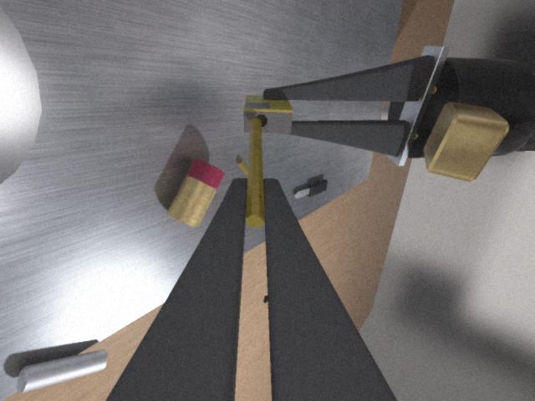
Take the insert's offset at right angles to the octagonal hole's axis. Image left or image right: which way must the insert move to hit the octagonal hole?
Image right
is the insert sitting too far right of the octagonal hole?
no
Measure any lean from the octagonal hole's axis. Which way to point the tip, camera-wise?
Away from the camera.
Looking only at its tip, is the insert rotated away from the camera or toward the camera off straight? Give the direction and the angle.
Toward the camera, 8°
